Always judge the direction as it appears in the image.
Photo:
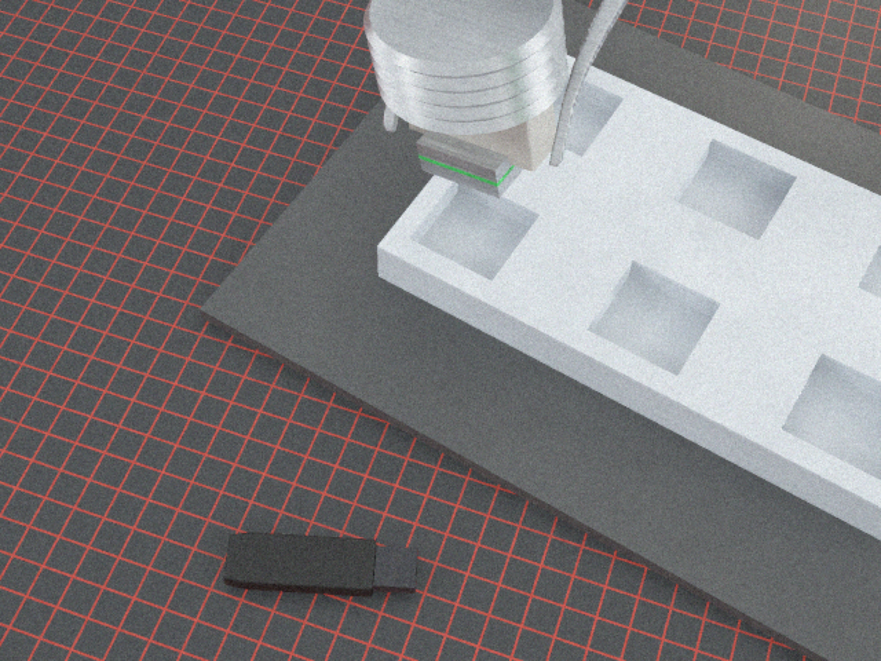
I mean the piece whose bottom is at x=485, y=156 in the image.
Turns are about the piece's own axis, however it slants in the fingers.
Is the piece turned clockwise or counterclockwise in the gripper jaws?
clockwise

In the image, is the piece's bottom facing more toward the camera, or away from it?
away
